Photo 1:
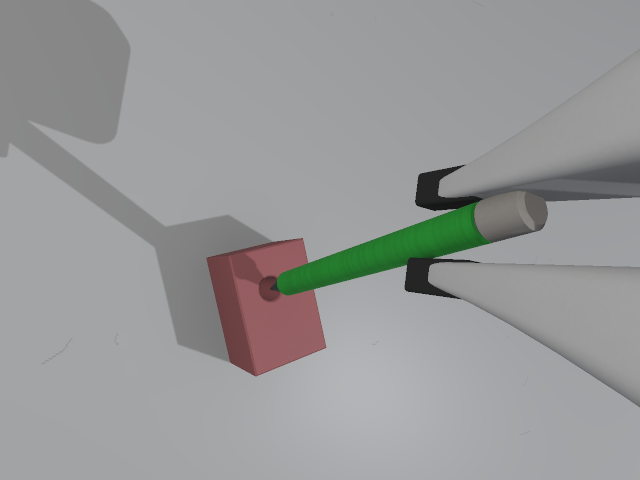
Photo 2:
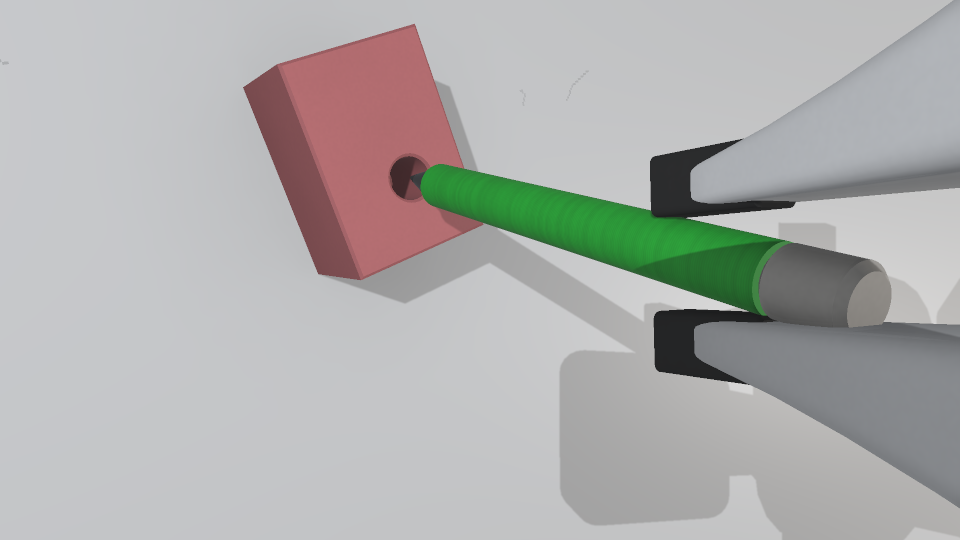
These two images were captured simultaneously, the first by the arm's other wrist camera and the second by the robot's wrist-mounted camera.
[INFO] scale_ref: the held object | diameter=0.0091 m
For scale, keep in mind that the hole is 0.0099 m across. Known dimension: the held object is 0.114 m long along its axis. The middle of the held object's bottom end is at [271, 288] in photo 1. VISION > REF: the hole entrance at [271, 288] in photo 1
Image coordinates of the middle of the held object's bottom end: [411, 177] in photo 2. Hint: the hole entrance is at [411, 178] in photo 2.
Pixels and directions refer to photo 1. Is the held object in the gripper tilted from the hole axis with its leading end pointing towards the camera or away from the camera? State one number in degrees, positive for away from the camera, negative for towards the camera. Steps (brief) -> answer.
Leading end at [271, 288]
50 mm back along its center line: [342, 266]
If it were straight, that would be at [339, 295]
The difference has a component of 1.0 px away from the camera
At about 2.73 px/mm, that's 1.0 / 2.73 = 0.4 mm
Its tail end leans asin(0.4 / 50) = 0° that way
=> 0

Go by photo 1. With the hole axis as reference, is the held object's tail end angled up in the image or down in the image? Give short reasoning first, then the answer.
Leading end at [271, 288]
50 mm back along its center line: [342, 266]
If it were straight, that would be at [339, 295]
The difference has a component of 28.7 px up in the image
At about 3.29 px/mm, that's 28.7 / 3.29 = 8.7 mm
Its tail end leans asin(8.7 / 50) = 10° that way, so its leading end points down in the image
=> Up
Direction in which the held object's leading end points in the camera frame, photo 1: [-0.53, 0.23, 0.82]
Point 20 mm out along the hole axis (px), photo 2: [452, 172]
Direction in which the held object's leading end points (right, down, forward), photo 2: [-0.50, -0.22, 0.84]
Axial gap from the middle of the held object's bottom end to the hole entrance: 0.2 mm
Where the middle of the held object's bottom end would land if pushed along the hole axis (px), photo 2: [411, 177]
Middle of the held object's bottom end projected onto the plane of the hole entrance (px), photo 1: [270, 288]
